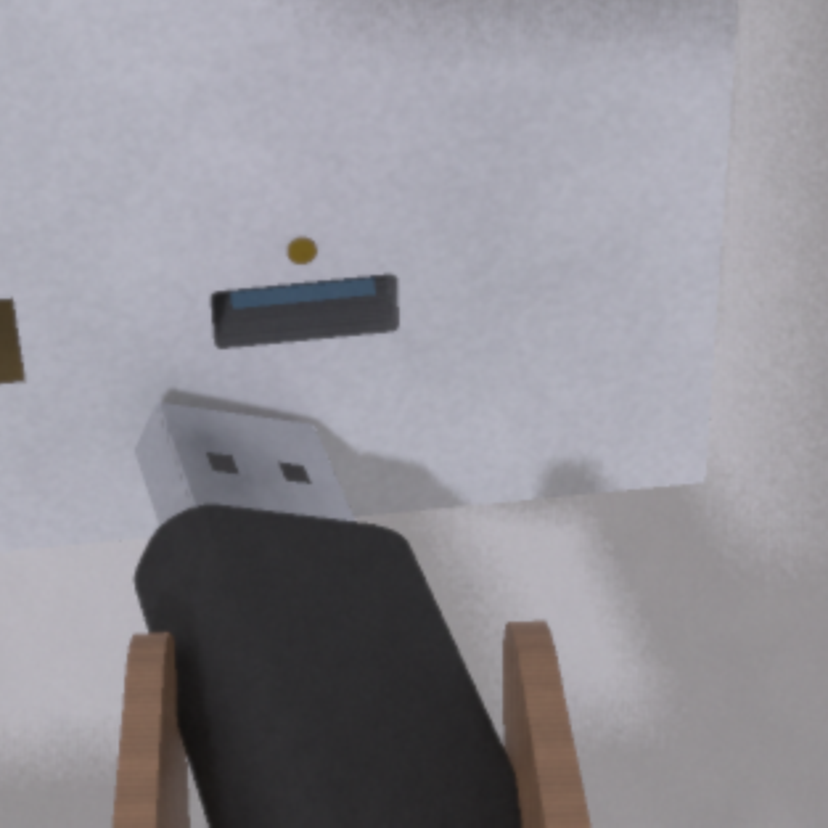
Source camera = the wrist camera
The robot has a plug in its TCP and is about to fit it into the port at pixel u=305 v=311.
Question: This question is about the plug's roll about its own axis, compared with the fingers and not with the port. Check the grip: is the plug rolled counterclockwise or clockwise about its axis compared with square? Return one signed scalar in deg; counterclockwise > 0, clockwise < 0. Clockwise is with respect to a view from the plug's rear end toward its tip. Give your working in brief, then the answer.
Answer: Across its tip, its midline runs from (143, 425) to (302, 447)
Square in the fingers, that would run from (138, 455) to (309, 417)
So it's rolled about 26° clockwise
Final answer: -26
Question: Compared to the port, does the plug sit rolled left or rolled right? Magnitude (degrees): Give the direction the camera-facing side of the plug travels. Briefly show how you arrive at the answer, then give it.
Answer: Across its tip, its midline runs from (143, 425) to (302, 447)
Matched to the port, that would run from (138, 455) to (309, 417)
So it's rolled about 26° right
Final answer: 26° right
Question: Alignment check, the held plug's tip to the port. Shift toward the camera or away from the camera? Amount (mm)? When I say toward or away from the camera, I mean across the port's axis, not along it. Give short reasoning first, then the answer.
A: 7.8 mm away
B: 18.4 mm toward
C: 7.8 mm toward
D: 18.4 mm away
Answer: Tip at (224, 436), port at (305, 311)
Gap along the axis ≈ 2.3 mm
Pushed straight in, it lands at (221, 413)
Its miss has a component of 88.3 px away from the camera
Scale that way ≈ 11.29 px/mm
Offset = 88.3 / 11.29 = 7.8 mm
Final answer: C
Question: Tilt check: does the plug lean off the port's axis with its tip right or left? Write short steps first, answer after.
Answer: Tip at (224, 436)
30 mm back along its center line: (360, 788)
If it were straight, that would be at (269, 801)
The difference has a component of 91.6 px right
At about 17.75 px/mm, that's 91.6 / 17.75 = 5.2 mm
Its rear end leans asin(5.2 / 30) = 10° that way, so its tip points left
Final answer: left
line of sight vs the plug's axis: 44°
